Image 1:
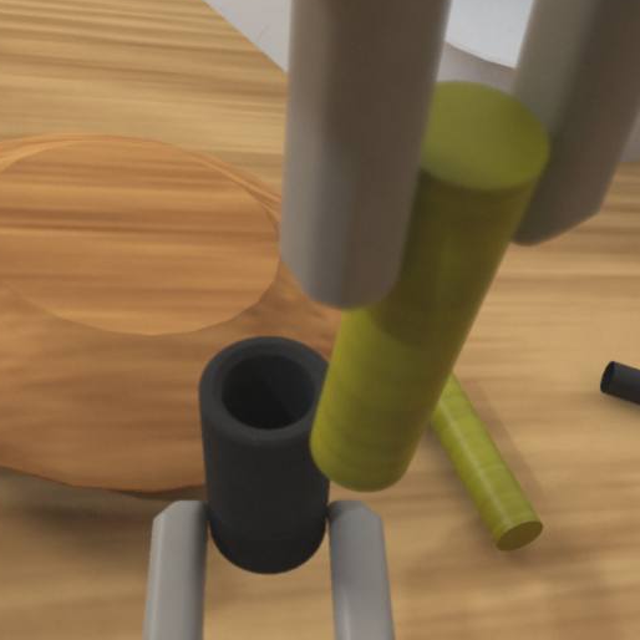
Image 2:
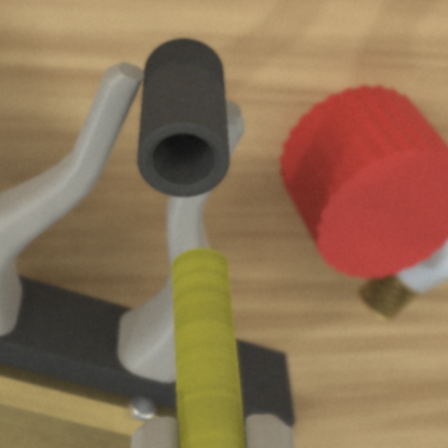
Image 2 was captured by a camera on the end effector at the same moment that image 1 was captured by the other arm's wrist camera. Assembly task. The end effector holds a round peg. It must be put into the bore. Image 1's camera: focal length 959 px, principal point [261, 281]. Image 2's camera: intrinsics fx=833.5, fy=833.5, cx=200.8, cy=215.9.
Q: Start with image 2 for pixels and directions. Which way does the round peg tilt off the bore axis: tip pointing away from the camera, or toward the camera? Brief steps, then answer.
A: If it were straight, the round peg would be seen about 44° from end-on
It's seen about 51° from end-on
Its tail end leans 51 - 44 = 7° away from the camera, so its tip points toward the camera
So: Toward
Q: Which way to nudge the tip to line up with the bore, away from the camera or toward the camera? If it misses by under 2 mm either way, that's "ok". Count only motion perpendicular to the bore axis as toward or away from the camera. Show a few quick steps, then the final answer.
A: Image 2: tip at [199, 266], bore at [183, 163]
Image 1: tip at [361, 445], bore at [268, 385]
Let g be the gap along the axis, d the offset away from image 2's camera, and s the offset to the right in image 2
s ≈ 2.1 mm
In image 2 it looks 14.0 mm out along the axis: 0.59 g + 0.8 d - 0.01 s = 14.0
In image 1 it looks -4.5 mm out along the axis: 0.61 g - 0.72 d + 0.32 s = -4.5
Solving: g = 6.5 mm, d = 12.7 mm
So: Toward
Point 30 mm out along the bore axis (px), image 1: [268, 103]
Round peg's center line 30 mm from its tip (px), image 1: [461, 162]
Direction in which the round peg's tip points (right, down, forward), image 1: [-0.09, 0.61, 0.78]
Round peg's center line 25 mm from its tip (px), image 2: [211, 434]
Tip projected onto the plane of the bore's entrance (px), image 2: [199, 234]
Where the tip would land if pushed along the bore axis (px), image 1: [355, 491]
